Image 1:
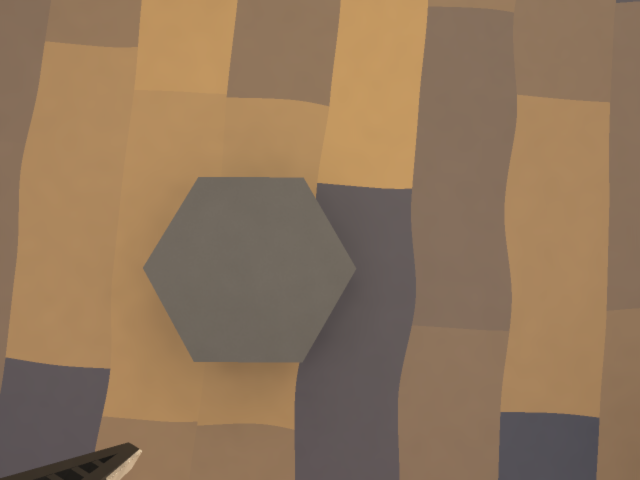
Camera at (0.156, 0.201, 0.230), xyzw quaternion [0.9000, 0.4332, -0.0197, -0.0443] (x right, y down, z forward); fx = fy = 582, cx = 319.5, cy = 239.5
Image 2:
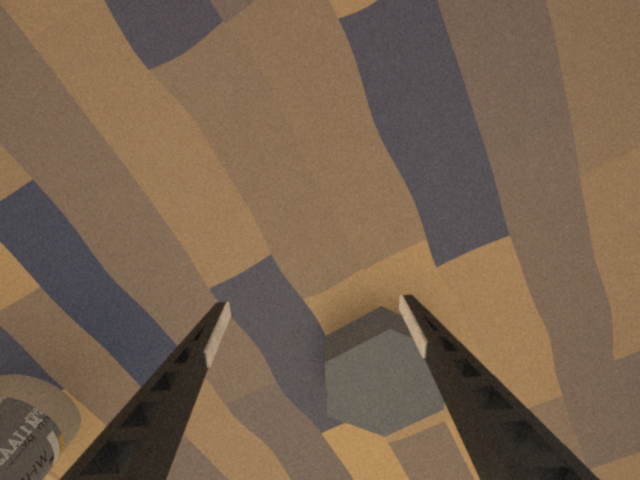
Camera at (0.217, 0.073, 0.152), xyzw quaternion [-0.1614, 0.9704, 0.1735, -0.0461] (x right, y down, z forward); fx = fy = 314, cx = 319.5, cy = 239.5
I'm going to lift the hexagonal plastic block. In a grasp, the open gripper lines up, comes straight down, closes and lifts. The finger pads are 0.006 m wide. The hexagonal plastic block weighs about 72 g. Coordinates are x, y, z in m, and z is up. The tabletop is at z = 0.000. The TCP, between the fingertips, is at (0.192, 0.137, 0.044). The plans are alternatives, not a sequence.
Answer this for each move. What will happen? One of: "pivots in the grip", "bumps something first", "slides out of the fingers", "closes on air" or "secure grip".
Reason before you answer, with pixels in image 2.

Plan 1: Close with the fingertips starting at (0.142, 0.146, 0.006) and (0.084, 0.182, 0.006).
Open fingertips: (396, 304) and (457, 378)
Their height above the table: 0.006 m
Way in: clear.
The fingers overlap it by 0.015 m from their tips.
They meet a corner or a slope.
That's too steep for friction to hold.
Answer: slides out of the fingers

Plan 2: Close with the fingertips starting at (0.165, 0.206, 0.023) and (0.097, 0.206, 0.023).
Open fingertips: (320, 400) and (431, 427)
Their height above the table: 0.023 m
Way in: clear.
Between the pads: nothing. They close 0.002 m short of it.
Answer: closes on air
